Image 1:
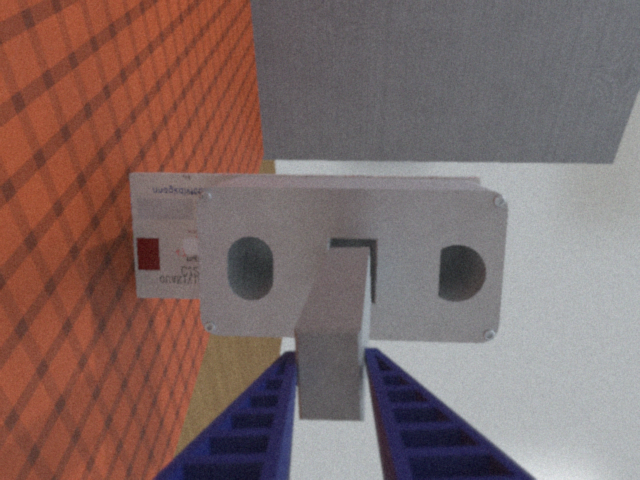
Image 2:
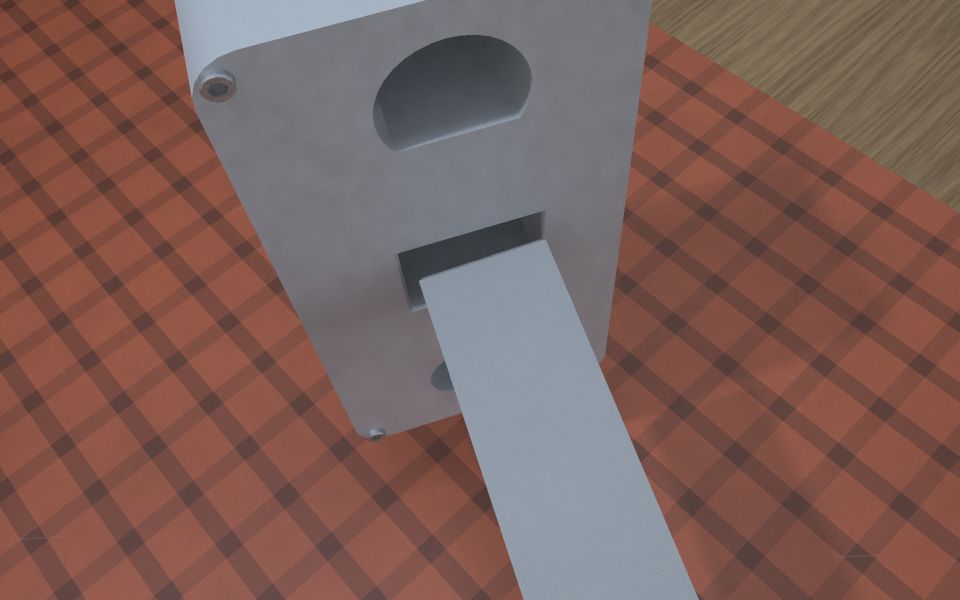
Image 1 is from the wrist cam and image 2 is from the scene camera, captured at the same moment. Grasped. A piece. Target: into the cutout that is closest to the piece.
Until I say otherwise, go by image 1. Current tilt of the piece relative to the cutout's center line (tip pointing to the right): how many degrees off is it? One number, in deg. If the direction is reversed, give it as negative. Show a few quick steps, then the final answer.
Tip at [350, 275]
50 mm back along its center line: [344, 304]
If it were straight, that would be at [350, 304]
The difference has a component of 6.1 px to the left
At about 2.19 px/mm, that's 6.1 / 2.19 = 2.8 mm
Its back end leans asin(2.8 / 50) = 3° that way, so its tip points to the right
Answer: 3
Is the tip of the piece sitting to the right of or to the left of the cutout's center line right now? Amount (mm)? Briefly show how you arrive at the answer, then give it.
Tip at [350, 275], cutout at [352, 271]
Gap along the axis ≈ 4.3 mm
Pushed straight in, it lands at [350, 273]
Its miss has a component of 1.7 px to the left
Scale that way ≈ 1.8 px/mm
Offset = 1.7 / 1.8 = 0.9 mm
Answer: left, 0.9 mm
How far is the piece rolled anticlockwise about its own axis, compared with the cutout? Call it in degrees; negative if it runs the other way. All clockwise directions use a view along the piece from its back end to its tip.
3
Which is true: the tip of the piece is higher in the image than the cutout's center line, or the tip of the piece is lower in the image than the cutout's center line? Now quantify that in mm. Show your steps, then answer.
Tip at [350, 275], cutout at [352, 271]
Gap along the axis ≈ 4.3 mm
Pushed straight in, it lands at [350, 273]
Its miss has a component of 2.3 px toward the bottom of the picture
Scale that way ≈ 1.74 px/mm
Offset = 2.3 / 1.74 = 1.3 mm
Answer: lower, 1.3 mm
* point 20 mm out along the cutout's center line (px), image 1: [352, 281]
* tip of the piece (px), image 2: [485, 277]
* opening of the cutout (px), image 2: [474, 263]
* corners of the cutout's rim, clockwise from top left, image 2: [398, 255], [542, 213], [542, 271], [412, 310]
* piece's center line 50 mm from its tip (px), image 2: [553, 459]
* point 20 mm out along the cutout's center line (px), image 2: [498, 328]
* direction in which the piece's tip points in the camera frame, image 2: [-0.30, -0.83, 0.46]
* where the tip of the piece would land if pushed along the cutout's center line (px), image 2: [480, 264]
